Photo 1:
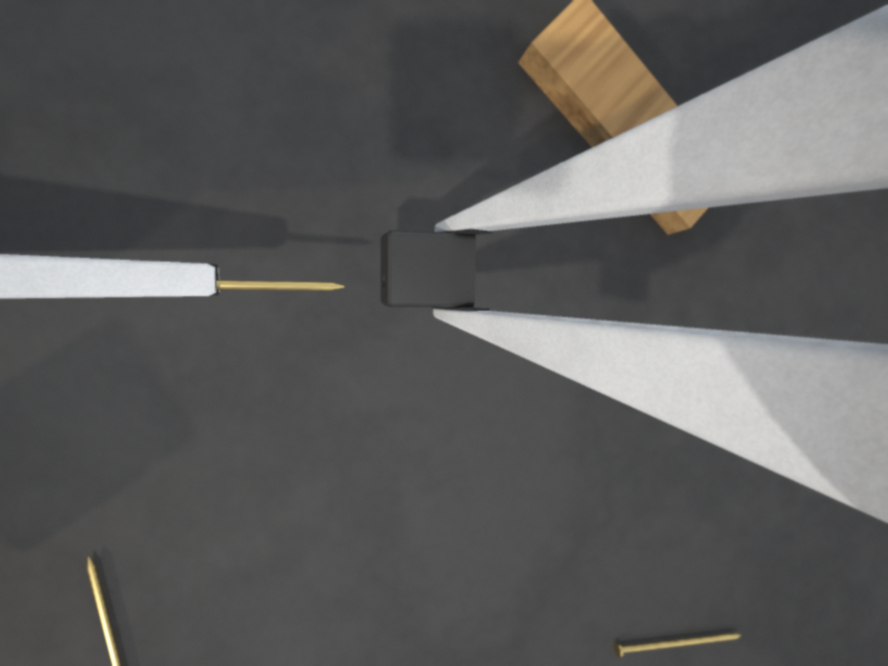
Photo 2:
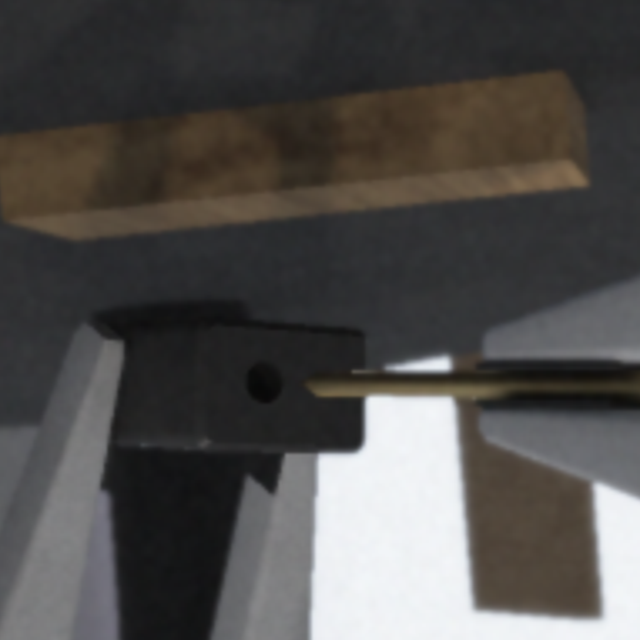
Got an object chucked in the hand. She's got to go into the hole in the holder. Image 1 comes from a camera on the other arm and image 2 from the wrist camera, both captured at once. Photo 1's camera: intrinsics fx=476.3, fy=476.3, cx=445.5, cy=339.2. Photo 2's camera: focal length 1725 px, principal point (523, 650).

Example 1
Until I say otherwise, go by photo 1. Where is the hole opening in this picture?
(383, 279)
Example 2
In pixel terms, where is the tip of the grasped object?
(344, 286)
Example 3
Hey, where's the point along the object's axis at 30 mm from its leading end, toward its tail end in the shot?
(220, 285)
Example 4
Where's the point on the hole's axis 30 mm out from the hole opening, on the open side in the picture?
(266, 277)
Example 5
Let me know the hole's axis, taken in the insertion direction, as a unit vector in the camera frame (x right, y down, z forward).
[0.96, -0.02, 0.29]
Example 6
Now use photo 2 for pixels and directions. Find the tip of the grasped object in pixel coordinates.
(301, 383)
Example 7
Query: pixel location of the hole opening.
(264, 382)
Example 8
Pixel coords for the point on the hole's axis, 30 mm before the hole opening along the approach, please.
(438, 383)
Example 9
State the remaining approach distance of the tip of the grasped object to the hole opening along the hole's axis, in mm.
11 mm
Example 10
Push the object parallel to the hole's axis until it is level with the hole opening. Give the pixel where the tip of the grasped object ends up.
(246, 382)
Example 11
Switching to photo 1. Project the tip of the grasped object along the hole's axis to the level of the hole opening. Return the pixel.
(384, 287)
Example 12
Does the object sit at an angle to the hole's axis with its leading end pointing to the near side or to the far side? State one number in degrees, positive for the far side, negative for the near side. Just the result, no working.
0
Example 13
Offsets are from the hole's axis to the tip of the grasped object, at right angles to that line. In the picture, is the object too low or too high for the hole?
It's too low in the picture.
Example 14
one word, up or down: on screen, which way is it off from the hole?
down
